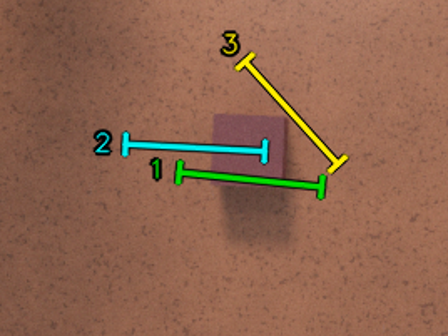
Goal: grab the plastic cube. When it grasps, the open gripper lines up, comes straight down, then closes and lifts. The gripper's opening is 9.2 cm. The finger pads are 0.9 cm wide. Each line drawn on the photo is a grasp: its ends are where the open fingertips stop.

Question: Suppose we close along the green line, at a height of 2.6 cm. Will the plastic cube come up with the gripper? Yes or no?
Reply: Yes
